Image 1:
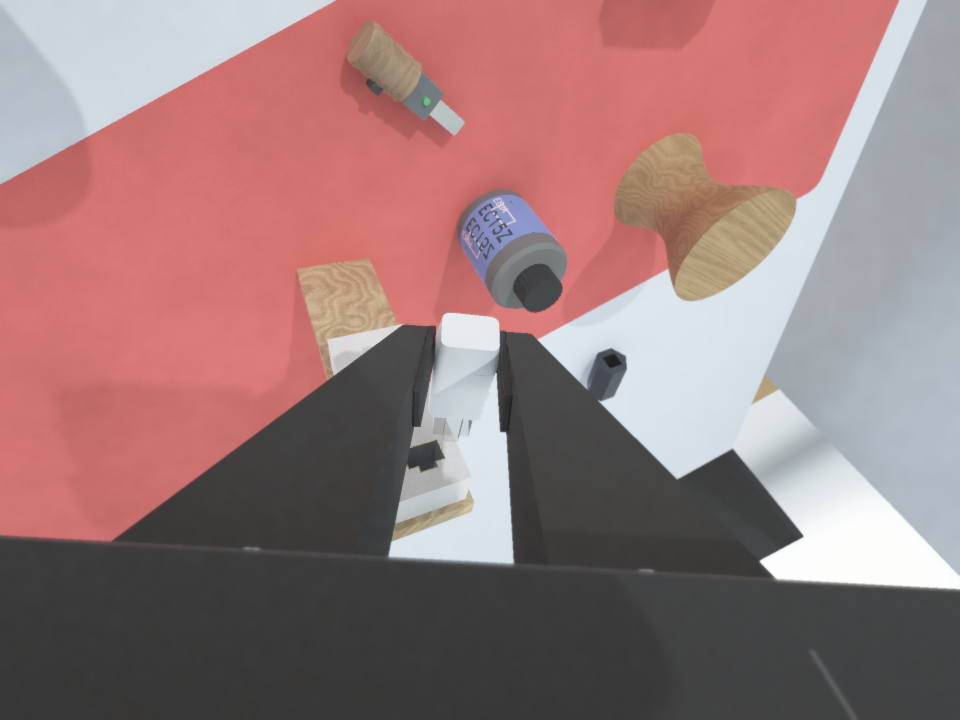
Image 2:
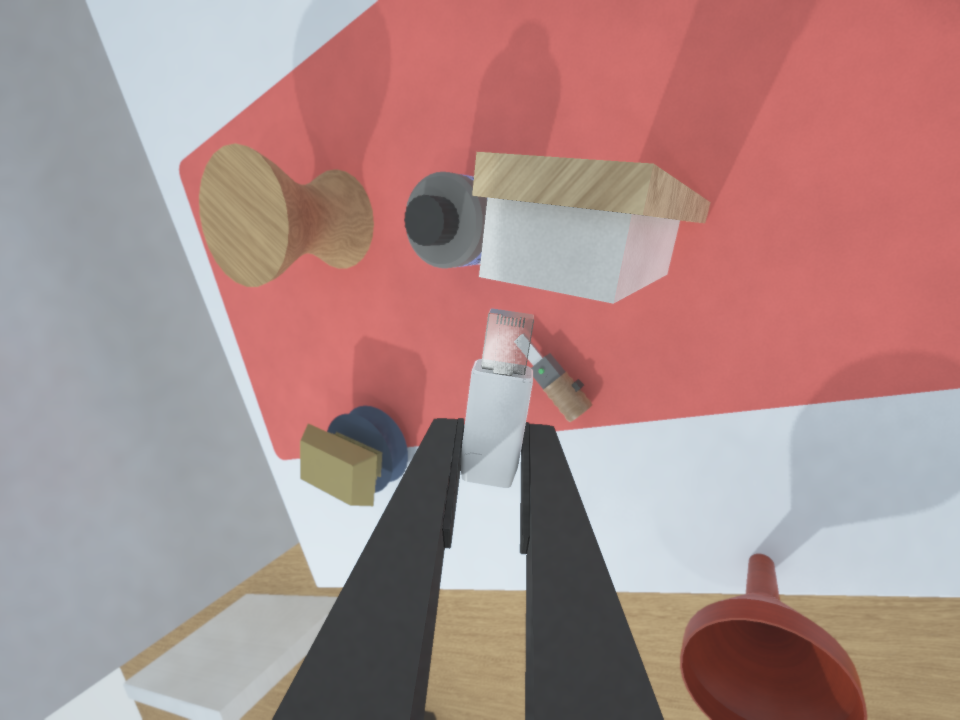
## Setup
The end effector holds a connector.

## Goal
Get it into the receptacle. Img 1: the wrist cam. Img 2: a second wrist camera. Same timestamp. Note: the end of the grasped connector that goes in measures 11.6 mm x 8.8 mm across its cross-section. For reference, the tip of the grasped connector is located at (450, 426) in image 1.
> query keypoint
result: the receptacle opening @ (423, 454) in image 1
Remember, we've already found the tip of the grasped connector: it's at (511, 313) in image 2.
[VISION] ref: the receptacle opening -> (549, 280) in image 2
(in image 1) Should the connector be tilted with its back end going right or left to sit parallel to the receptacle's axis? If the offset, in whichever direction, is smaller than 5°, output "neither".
neither

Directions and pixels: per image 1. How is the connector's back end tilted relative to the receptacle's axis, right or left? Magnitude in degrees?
1° right

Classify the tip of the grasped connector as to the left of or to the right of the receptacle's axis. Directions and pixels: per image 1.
right

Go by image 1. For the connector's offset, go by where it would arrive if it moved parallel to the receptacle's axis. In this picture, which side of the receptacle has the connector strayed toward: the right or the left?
It has strayed toward the right.

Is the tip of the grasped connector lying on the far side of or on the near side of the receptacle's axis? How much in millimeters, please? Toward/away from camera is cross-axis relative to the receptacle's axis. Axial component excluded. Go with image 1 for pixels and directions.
5 mm to the far side

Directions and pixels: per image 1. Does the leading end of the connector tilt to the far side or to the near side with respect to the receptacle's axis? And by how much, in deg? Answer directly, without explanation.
2° to the far side

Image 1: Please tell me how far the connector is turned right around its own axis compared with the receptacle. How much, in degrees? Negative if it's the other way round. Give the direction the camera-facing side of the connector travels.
-23

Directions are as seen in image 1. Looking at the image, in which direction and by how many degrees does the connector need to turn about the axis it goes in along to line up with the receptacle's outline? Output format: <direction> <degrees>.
counterclockwise 23
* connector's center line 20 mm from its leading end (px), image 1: (457, 392)
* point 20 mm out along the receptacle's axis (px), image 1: (426, 422)
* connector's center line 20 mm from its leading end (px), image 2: (500, 385)
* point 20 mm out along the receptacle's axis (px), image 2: (537, 359)
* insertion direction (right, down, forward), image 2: [0.11, -0.94, -0.32]
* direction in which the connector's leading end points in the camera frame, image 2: [0.13, -0.95, -0.29]
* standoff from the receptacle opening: 10 mm
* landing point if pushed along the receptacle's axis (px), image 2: (517, 273)
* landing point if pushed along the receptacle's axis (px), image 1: (447, 442)
